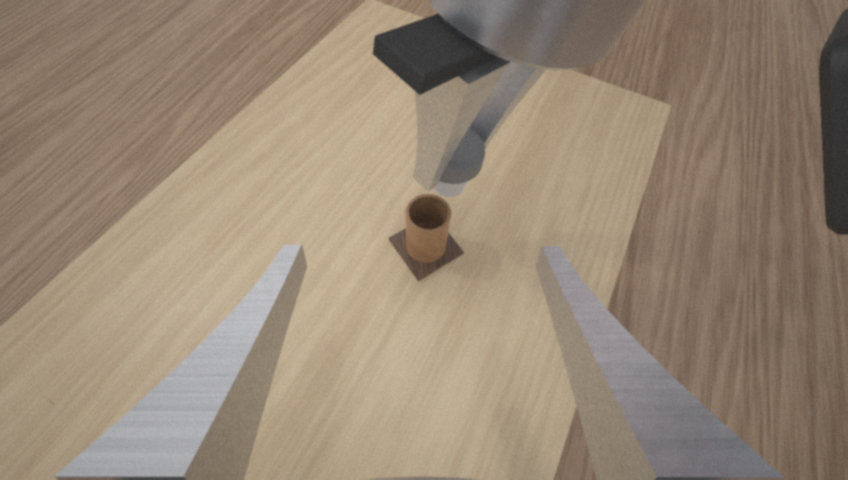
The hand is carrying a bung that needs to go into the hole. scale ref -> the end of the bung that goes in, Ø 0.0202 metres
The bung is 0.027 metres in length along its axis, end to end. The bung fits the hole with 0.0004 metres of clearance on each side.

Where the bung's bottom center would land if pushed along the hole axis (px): (446, 199)
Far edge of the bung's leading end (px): (450, 170)
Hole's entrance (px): (428, 212)
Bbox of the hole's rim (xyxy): [408, 196, 448, 229]
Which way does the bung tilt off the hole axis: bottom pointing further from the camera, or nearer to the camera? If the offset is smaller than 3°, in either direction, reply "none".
none
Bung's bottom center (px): (448, 183)
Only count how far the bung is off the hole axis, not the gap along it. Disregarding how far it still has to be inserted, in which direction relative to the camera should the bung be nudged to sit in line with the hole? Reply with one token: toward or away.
toward
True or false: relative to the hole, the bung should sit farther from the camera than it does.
False
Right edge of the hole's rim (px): (448, 214)
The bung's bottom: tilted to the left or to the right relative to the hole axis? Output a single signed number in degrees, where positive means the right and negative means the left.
0
